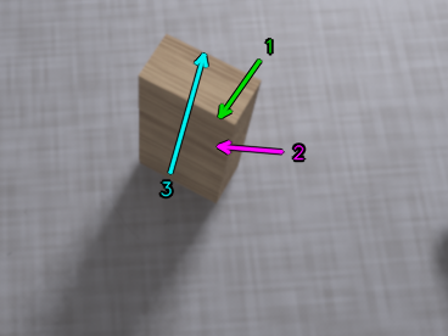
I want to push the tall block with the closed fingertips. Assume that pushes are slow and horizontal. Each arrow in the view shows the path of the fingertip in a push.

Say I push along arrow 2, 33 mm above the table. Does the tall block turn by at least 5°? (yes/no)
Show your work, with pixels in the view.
The push goes from (281, 151) to (219, 146).
In the view, it goes mostly left.
The center of mass is at (193, 126). Projected to the push's height, it's at (191, 144).
The push's line passes through the center of mass.
Pushing left, through the center of mass, slides it with almost no turn.
Answer: no
